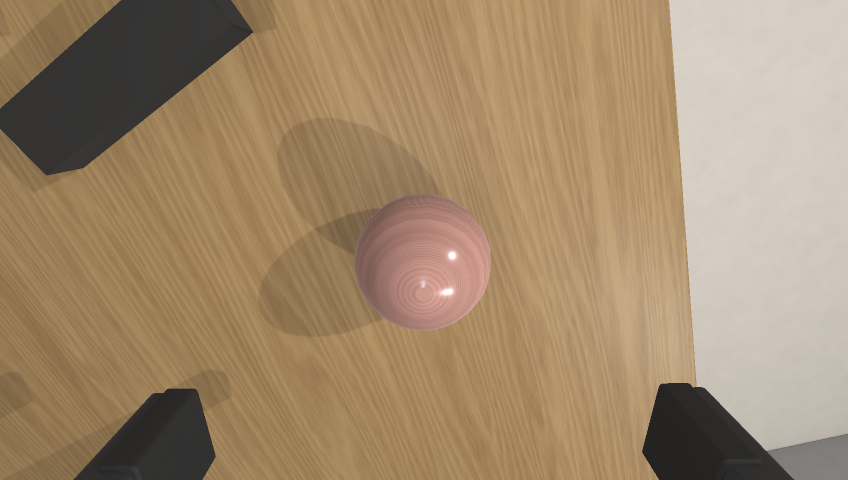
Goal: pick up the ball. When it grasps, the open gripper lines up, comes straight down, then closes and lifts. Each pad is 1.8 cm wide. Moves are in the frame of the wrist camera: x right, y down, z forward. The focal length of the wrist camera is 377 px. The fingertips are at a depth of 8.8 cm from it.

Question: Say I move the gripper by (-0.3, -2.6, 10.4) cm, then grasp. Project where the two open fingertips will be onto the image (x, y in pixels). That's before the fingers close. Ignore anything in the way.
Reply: (320, 273) and (521, 271)

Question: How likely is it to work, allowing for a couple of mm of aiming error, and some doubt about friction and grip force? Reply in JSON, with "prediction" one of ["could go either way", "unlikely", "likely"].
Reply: {"prediction": "likely"}

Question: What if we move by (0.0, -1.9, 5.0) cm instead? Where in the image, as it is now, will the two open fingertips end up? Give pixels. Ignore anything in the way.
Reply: (286, 304) and (567, 301)

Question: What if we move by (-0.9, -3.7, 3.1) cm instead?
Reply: (235, 258) and (561, 254)

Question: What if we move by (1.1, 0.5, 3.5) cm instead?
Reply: (304, 385) and (620, 381)

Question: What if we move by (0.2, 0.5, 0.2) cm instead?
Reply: (219, 441) and (651, 436)

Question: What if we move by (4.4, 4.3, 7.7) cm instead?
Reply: (408, 435) and (642, 432)

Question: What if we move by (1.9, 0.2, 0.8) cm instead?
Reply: (299, 416) and (701, 412)

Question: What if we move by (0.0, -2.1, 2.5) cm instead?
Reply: (255, 313) and (599, 309)
